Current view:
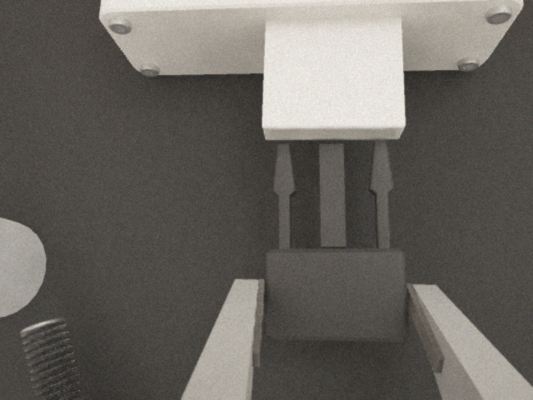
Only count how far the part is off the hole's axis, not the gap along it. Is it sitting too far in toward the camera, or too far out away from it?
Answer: Too far out away from it
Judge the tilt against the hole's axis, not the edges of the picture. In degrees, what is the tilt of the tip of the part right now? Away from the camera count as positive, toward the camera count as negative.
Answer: -4.8°
